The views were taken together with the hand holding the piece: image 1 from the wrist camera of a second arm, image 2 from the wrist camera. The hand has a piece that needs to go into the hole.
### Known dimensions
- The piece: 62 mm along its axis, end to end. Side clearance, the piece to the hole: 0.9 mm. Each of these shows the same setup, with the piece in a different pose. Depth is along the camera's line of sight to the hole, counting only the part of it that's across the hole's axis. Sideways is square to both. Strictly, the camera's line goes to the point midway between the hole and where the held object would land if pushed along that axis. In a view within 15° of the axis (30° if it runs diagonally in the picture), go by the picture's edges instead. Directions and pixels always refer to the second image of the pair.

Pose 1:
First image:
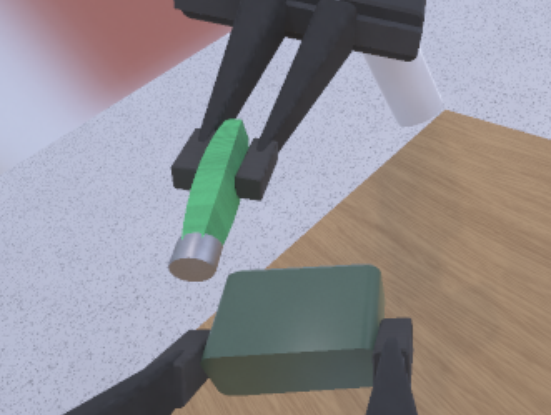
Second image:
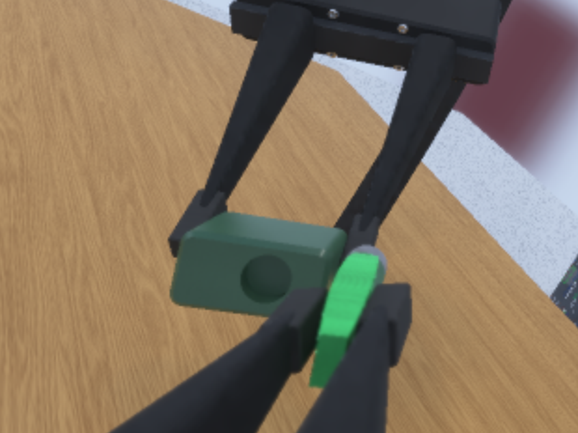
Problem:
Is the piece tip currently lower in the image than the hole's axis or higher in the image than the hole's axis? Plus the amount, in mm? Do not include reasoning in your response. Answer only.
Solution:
Higher, 3 mm

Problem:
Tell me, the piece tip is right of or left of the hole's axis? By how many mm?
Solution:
Right, 30 mm

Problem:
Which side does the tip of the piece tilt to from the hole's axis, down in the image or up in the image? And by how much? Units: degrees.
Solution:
Down, 0.1 degrees

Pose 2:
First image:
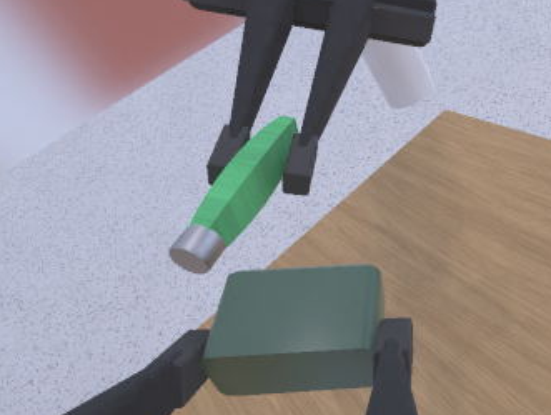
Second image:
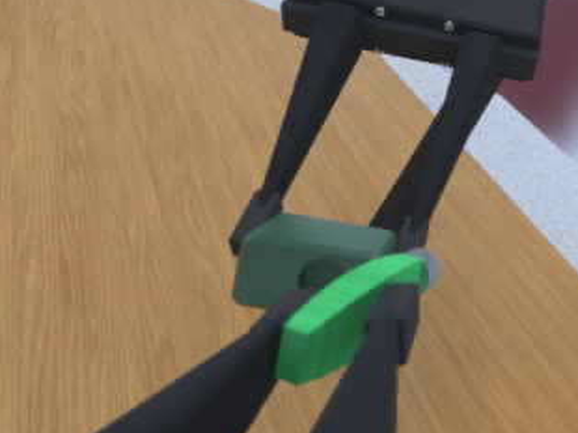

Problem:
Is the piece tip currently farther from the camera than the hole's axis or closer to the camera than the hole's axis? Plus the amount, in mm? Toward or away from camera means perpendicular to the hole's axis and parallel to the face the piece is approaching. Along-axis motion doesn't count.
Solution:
Closer, 20 mm

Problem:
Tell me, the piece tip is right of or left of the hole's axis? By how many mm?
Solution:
Right, 24 mm

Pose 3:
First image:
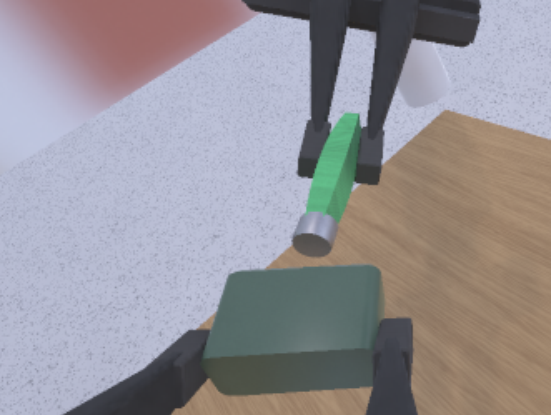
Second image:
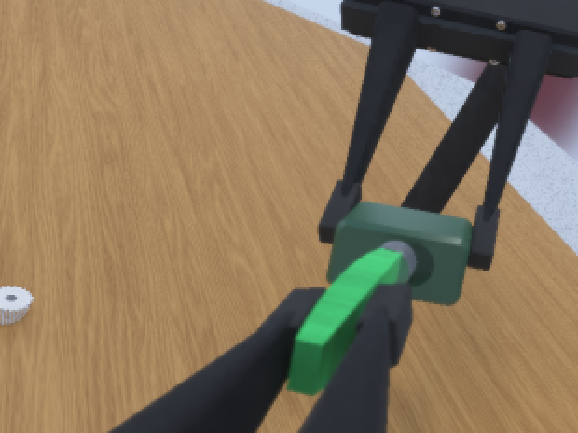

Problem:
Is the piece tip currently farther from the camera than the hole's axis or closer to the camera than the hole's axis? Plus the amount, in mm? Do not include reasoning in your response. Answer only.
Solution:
Closer, 4 mm

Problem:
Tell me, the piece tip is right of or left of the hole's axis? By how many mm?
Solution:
Left, 5 mm

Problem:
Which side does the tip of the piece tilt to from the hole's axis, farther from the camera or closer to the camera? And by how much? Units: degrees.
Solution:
Closer, 3.2 degrees

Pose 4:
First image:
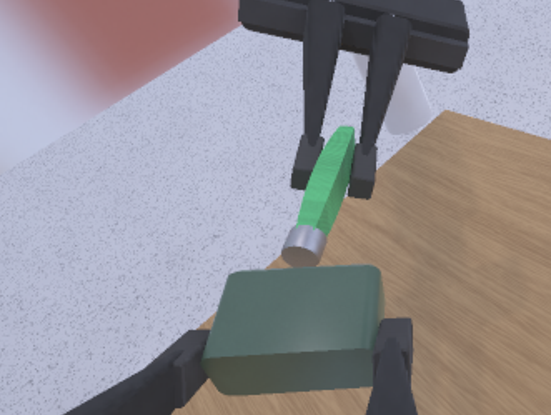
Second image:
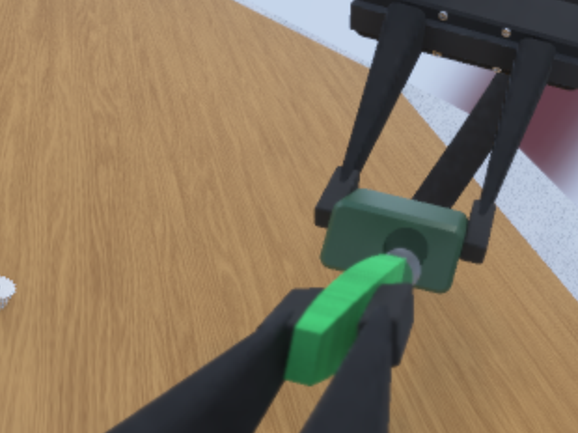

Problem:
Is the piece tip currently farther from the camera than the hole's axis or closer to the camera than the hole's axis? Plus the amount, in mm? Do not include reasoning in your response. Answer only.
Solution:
Farther, 2 mm

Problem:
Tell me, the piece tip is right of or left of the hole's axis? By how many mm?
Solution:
Right, 2 mm

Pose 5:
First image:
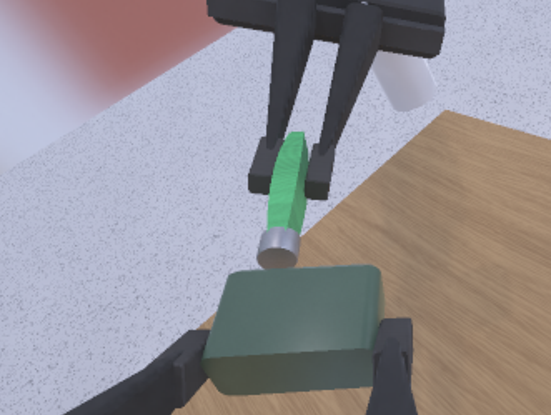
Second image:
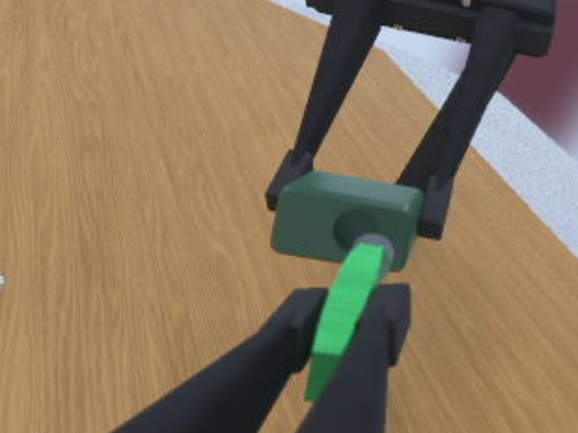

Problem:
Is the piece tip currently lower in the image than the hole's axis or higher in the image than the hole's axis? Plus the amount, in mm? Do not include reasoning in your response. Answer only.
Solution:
Lower, 4 mm

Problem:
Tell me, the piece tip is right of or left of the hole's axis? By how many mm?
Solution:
Right, 8 mm

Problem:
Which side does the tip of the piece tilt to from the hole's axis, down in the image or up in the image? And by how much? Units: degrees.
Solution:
Up, 4.6 degrees
